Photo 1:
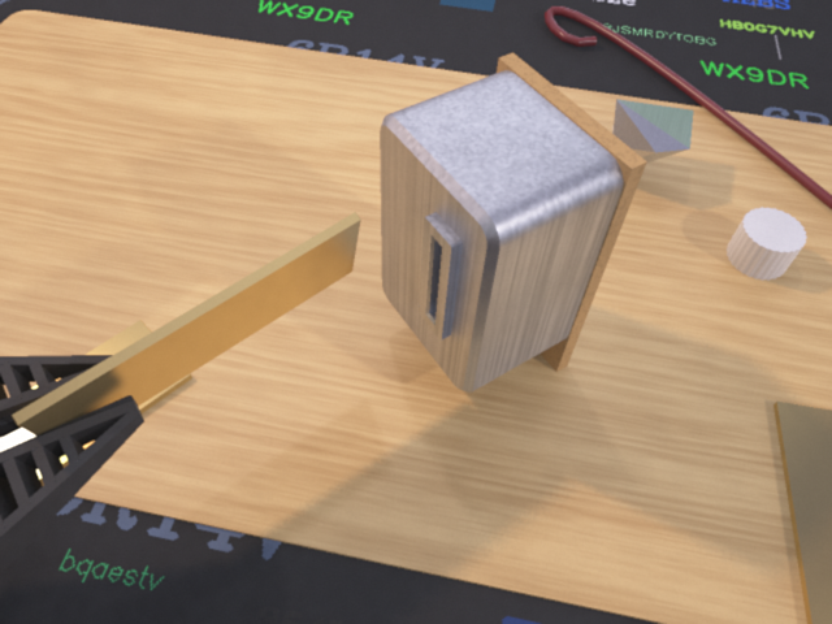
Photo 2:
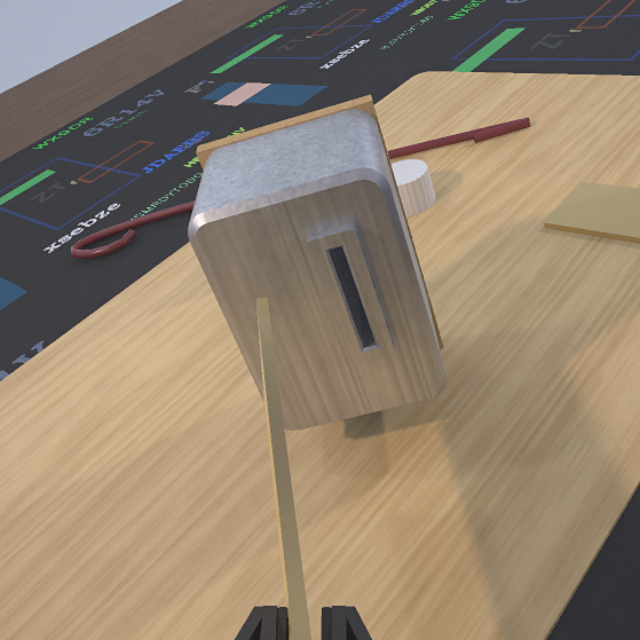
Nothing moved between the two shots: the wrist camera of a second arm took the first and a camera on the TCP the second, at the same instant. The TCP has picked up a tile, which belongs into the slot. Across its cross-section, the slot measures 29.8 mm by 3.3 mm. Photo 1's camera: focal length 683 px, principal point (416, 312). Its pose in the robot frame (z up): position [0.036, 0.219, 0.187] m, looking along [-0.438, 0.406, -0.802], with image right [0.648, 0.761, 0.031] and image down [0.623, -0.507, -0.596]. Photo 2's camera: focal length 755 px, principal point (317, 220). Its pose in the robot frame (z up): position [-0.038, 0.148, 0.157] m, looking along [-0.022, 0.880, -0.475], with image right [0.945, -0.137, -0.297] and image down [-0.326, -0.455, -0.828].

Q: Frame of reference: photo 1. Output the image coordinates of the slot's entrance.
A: (433, 283)
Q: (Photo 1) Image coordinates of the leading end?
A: (354, 243)
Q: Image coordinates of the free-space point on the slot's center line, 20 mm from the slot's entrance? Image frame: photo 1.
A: (363, 317)
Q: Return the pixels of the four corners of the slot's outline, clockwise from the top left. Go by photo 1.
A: (432, 238), (440, 247), (433, 322), (427, 314)
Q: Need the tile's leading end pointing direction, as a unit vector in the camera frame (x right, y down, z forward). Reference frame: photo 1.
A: [0.78, -0.53, 0.35]
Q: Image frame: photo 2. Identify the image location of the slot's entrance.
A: (353, 300)
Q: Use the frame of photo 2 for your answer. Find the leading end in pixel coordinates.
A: (265, 348)
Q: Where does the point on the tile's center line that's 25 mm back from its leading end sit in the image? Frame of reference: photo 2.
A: (274, 431)
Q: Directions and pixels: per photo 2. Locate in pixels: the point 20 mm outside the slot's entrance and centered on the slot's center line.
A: (358, 356)
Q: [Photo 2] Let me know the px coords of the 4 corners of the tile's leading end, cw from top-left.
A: (255, 298), (267, 297), (274, 395), (263, 396)
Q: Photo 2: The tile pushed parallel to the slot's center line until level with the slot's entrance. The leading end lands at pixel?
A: (267, 320)
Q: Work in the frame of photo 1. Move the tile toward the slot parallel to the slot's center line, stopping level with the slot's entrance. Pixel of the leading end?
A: (388, 228)
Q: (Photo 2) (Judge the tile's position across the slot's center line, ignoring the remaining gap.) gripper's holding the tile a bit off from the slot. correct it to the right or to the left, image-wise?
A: to the right
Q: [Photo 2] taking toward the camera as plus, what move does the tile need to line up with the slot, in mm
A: +5.5 mm
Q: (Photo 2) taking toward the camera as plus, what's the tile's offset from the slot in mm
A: -5.5 mm
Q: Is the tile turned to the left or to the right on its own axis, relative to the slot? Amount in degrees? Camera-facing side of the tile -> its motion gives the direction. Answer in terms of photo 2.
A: 15.9° right
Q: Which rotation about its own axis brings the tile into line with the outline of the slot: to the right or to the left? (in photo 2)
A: left
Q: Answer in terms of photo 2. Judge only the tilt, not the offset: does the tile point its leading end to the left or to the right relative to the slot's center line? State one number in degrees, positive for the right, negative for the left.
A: -7.0
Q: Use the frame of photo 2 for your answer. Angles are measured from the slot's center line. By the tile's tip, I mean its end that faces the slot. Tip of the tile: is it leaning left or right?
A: Left.
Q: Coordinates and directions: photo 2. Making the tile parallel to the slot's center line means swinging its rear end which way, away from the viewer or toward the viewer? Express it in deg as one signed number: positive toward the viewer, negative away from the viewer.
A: +1.5
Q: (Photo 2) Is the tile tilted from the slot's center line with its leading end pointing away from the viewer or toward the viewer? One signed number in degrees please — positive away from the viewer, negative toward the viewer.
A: -1.5
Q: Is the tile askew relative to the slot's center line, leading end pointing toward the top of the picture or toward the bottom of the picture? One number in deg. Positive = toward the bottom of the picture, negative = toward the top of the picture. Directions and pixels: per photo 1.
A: -7.1
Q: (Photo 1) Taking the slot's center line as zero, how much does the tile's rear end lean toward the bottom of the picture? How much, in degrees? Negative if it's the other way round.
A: +7.1
